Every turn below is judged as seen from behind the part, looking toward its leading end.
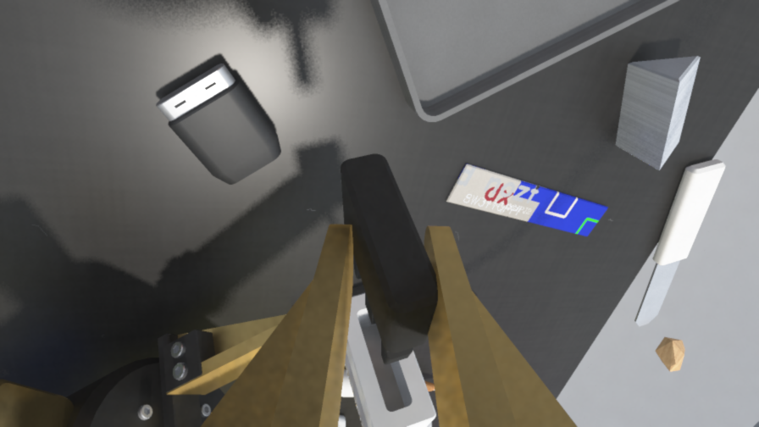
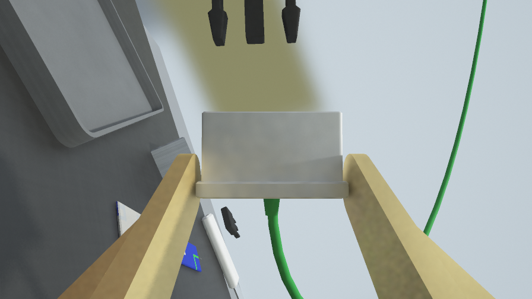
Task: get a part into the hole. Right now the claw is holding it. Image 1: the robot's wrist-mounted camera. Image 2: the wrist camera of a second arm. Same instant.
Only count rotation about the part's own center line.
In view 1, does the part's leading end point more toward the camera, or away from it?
away

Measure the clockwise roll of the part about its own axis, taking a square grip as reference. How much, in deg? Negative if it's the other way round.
-19

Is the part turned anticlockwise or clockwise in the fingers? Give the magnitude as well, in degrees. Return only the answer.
anticlockwise, 19°
